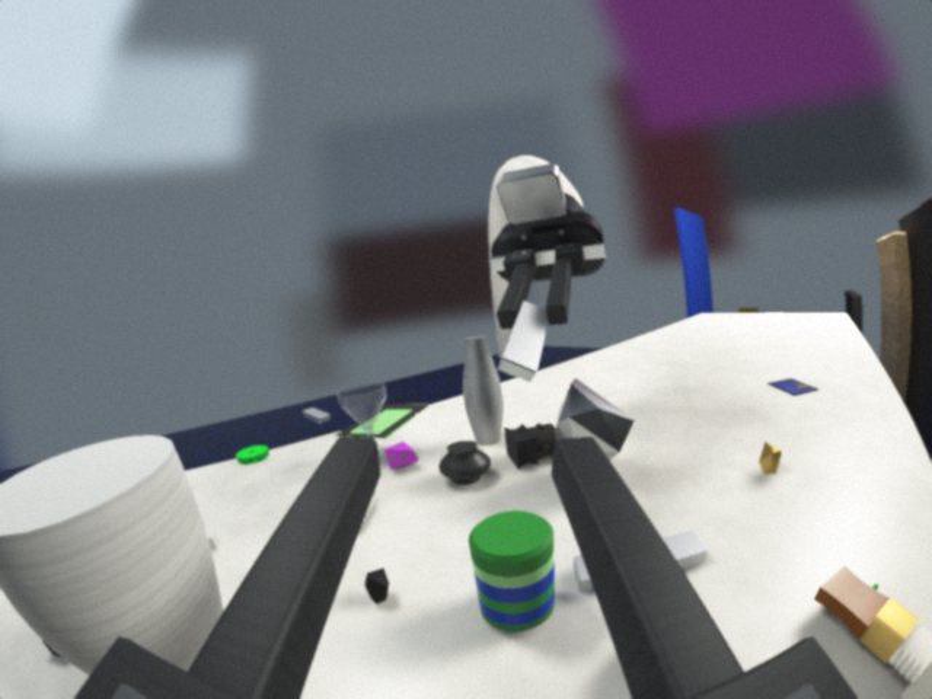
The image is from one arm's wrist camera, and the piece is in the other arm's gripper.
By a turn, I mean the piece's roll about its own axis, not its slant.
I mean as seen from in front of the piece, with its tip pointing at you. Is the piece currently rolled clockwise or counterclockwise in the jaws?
Clockwise
